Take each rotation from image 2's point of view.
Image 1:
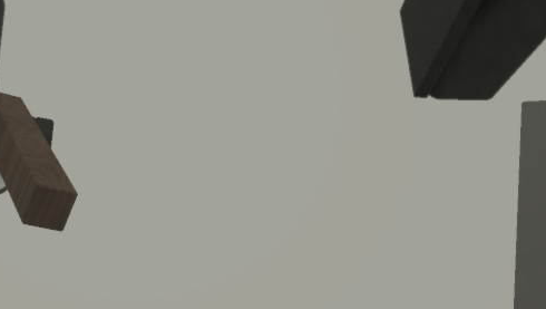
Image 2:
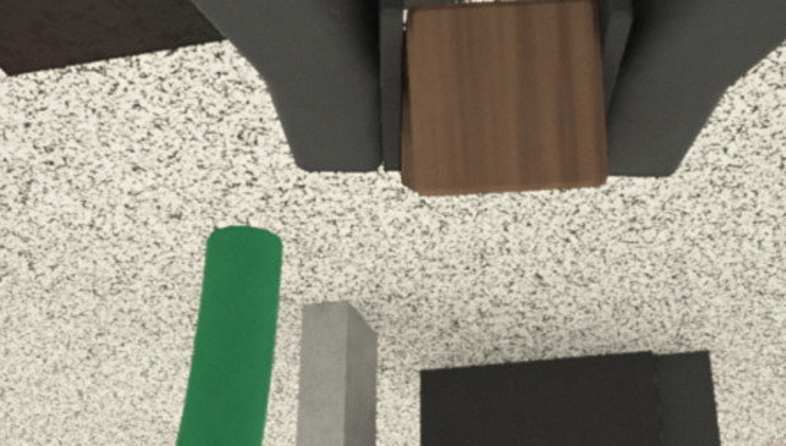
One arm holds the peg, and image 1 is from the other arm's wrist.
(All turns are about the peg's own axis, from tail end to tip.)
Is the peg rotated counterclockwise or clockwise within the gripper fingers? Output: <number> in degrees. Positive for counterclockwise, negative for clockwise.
+4
